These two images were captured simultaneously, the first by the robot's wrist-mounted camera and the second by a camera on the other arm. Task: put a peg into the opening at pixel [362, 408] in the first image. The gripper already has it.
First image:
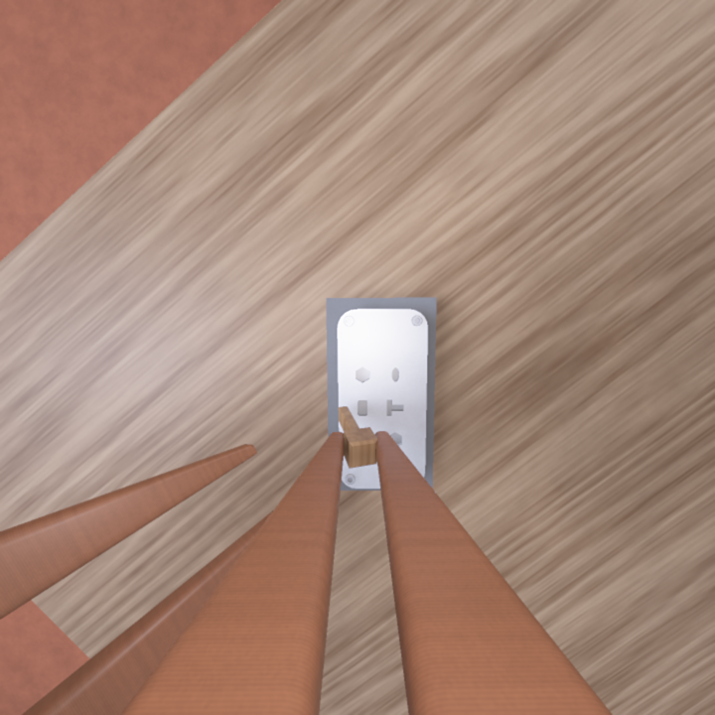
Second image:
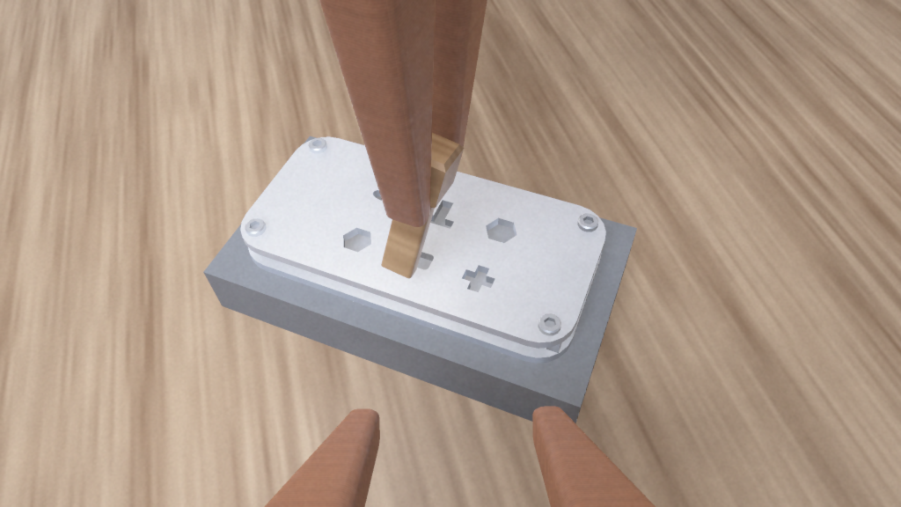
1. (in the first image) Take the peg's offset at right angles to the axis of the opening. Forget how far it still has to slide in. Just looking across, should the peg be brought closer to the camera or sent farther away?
closer

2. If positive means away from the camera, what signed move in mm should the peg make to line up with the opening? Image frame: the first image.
-1.1 mm

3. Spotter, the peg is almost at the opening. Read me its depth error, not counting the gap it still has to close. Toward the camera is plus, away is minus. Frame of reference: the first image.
-1.1 mm

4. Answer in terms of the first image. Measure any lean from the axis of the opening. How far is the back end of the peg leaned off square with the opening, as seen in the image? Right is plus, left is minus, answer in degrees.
16°

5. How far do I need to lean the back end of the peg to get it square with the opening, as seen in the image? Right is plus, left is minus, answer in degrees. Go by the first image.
-16°

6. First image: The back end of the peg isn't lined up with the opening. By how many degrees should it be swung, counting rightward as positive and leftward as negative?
-16°

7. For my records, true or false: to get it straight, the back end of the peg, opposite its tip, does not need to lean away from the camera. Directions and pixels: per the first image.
True

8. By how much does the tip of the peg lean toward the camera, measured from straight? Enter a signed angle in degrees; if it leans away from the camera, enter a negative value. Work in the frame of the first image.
10°

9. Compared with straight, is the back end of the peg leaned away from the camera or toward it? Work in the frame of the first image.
Away from the camera

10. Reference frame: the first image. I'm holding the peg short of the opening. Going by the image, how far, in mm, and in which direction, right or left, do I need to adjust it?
9.3 mm, right

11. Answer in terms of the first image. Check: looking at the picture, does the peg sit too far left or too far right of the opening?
Too far left
